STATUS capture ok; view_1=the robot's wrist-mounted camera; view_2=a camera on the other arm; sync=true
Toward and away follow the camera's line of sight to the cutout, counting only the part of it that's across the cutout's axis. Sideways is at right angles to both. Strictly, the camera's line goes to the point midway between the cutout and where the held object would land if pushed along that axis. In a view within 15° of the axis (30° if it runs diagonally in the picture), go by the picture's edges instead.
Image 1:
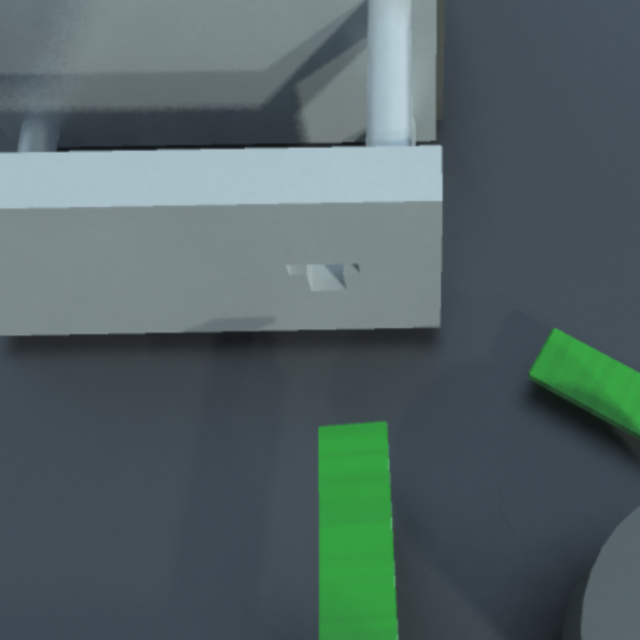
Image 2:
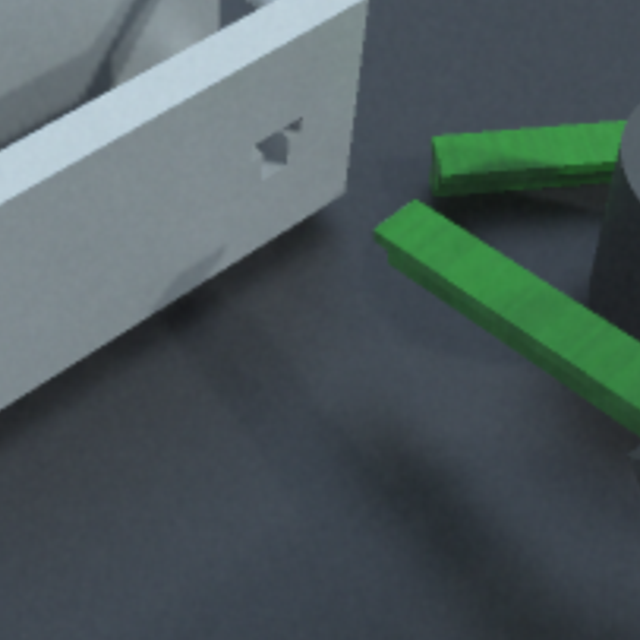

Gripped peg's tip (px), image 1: x=355, y=436
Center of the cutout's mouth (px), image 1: x=325, y=277
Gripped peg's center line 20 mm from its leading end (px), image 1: x=360, y=632
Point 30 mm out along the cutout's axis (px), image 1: x=316, y=551
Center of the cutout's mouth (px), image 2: x=275, y=152
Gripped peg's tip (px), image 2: x=394, y=234
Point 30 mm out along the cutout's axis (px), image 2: x=439, y=311
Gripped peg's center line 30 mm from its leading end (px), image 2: x=594, y=368
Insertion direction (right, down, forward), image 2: [-0.60, -0.59, 0.54]
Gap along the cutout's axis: 18.2 mm
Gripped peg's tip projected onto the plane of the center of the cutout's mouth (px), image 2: x=297, y=143
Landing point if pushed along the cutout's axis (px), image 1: x=357, y=279
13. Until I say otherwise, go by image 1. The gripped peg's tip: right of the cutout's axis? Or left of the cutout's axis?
Right
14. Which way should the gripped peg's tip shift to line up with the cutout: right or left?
Left
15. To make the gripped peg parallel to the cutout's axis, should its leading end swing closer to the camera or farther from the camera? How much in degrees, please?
Closer, 11°
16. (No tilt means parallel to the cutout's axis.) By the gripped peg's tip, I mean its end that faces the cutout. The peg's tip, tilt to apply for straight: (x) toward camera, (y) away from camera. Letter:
x
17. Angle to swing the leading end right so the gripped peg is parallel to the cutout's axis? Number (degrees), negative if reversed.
2
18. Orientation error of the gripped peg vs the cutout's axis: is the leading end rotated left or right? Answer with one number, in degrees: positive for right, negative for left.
-2
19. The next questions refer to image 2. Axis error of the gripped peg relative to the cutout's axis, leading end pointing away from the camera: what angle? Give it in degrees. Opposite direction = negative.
8
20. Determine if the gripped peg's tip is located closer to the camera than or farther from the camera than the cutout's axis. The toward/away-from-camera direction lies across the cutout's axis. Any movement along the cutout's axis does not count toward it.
Farther
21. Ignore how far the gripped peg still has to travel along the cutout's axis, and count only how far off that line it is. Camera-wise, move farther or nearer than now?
Nearer
